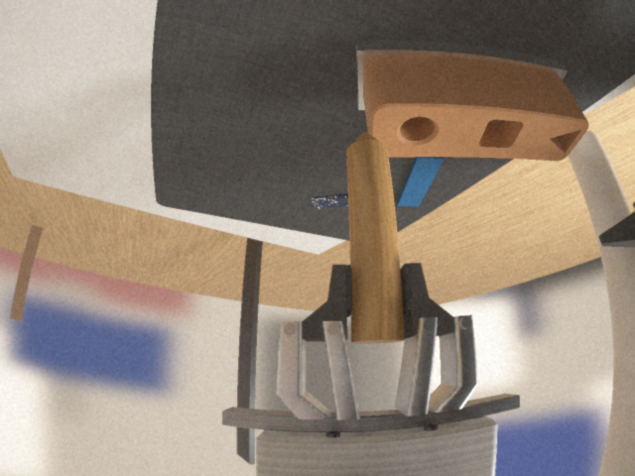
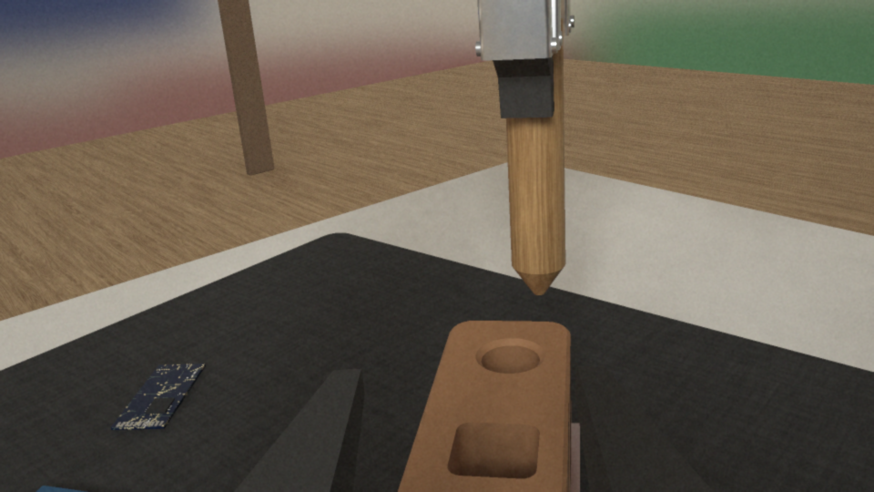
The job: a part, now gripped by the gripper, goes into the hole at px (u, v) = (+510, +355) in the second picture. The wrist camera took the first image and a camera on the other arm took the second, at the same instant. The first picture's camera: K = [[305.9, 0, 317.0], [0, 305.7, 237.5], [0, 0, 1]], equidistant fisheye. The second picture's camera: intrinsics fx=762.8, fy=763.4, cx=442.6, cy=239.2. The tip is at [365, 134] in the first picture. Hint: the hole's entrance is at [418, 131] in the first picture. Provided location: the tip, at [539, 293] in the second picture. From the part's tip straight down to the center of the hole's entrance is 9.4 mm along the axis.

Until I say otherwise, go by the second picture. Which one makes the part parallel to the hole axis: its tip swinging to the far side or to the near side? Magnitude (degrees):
far side, 1°

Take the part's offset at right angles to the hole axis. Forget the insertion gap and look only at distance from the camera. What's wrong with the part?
Too far from the camera.

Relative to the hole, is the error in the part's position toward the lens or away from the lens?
Away from the lens

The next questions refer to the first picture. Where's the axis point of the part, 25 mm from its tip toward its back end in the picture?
[368, 174]

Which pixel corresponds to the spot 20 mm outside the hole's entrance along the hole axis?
[424, 159]

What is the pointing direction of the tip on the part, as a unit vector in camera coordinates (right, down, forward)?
[0.02, -0.92, 0.39]

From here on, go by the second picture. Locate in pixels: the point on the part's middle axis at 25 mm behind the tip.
[537, 231]

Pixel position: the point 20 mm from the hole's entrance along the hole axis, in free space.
[508, 303]

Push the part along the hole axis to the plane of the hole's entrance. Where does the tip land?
[539, 315]

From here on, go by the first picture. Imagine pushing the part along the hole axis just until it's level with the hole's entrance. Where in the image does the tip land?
[363, 121]

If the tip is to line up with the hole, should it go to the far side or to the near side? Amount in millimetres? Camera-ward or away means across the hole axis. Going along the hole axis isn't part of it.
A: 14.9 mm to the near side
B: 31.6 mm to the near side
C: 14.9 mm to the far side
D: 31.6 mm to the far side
C

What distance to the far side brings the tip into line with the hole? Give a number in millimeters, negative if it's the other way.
14.9
